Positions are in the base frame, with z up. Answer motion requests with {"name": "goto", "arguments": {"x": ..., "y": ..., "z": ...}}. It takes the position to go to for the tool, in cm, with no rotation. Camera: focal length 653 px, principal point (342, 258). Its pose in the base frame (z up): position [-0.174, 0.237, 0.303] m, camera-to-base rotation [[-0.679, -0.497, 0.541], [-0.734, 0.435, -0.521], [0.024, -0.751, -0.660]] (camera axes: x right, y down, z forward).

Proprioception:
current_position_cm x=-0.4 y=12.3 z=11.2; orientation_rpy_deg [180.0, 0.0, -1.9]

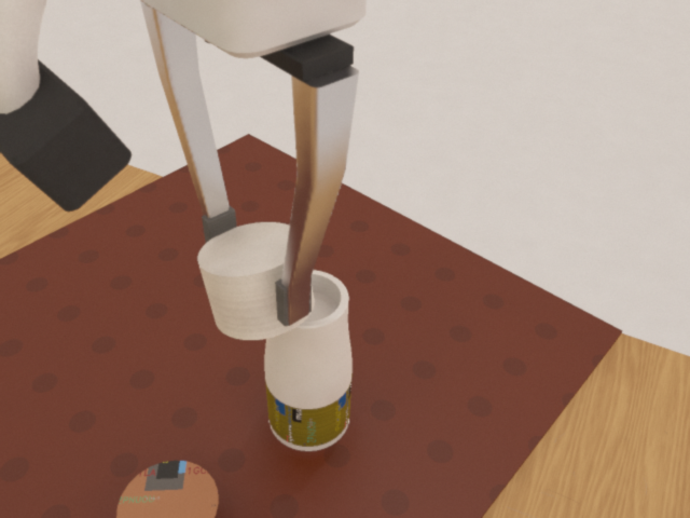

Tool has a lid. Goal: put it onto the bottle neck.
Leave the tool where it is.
{"name": "goto", "arguments": {"x": -0.4, "y": 12.3, "z": 11.2}}

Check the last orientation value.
[180.0, 0.0, -1.9]

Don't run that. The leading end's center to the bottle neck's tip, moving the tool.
{"name": "goto", "arguments": {"x": -0.5, "y": 10.0, "z": 10.5}}
